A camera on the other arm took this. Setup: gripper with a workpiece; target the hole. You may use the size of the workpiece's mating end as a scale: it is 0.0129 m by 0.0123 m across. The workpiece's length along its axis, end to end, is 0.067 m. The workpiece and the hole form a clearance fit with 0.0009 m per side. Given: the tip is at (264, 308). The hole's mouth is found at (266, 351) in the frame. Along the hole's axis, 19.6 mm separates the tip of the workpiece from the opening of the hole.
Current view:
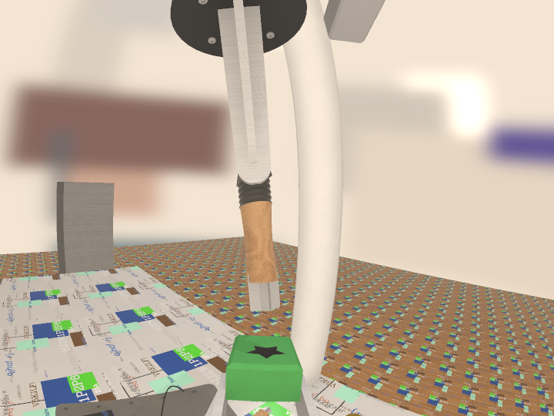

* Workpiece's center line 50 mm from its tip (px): (253, 189)
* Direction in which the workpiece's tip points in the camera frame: [0.08, 0.99, -0.12]
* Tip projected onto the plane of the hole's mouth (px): (261, 353)
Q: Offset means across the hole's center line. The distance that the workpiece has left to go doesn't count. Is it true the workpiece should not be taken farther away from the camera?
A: No
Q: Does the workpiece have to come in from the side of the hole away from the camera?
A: No
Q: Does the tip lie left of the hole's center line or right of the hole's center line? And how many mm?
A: Left, 1.8 mm
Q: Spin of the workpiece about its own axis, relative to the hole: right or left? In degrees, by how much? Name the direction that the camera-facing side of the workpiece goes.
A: Right, 18°
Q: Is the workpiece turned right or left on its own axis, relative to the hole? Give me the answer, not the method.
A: Right
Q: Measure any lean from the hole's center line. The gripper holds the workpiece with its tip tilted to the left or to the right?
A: The tip is tilted to the right.
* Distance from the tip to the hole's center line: 3.0 mm
